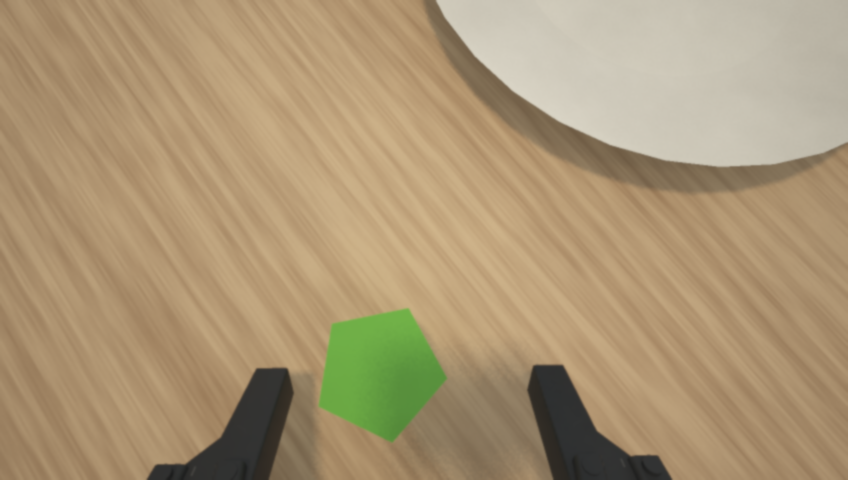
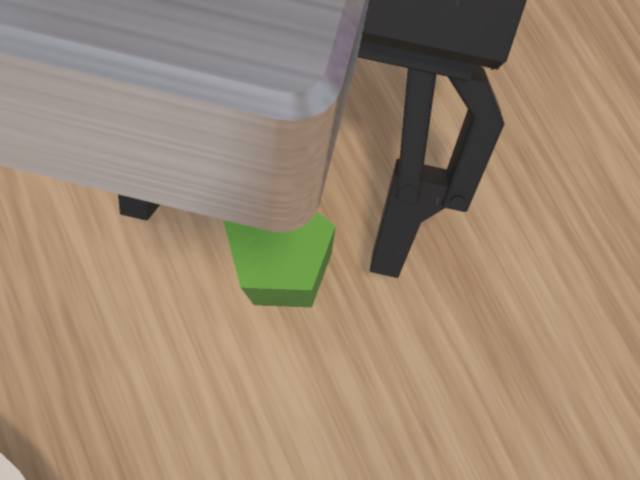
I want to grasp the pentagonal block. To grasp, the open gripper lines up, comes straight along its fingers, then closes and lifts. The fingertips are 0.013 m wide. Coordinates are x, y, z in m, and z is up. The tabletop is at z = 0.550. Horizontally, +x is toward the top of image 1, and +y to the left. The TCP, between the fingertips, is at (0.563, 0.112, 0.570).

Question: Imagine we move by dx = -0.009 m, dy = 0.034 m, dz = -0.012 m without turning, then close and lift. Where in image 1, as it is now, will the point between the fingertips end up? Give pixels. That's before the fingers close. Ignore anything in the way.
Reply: (312, 402)

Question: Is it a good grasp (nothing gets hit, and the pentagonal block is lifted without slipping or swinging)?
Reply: No.

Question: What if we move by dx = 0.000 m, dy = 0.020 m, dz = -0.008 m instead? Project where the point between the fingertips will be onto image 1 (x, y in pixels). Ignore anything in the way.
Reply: (351, 376)

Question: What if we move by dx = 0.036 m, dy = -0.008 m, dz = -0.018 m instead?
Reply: (433, 275)

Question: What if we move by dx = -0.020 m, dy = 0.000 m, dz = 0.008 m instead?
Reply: (411, 457)

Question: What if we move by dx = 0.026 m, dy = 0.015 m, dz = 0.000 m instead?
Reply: (366, 297)
